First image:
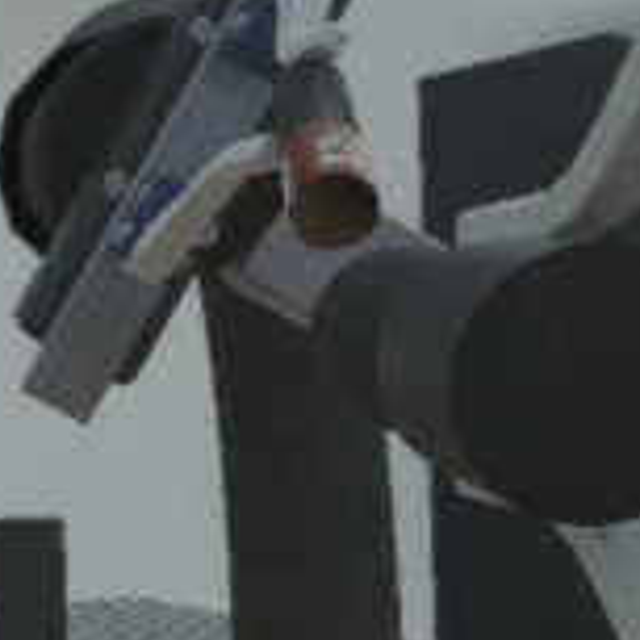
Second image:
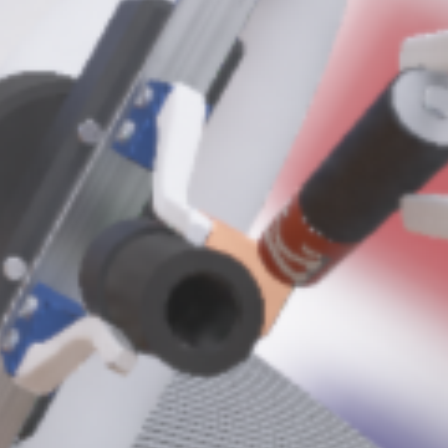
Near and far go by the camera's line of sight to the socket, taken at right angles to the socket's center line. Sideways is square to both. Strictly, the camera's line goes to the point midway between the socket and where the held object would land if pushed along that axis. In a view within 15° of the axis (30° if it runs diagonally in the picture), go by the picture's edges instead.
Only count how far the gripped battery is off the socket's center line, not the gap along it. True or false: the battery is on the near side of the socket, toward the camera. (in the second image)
False

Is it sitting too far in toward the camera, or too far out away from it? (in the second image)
Too far out away from it

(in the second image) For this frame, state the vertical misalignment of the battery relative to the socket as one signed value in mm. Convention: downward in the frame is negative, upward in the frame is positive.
+12.8 mm

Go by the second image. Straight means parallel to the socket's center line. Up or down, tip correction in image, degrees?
Up 26°

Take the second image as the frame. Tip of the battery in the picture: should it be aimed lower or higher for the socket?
higher

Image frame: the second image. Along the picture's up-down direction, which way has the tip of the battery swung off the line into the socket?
Downward
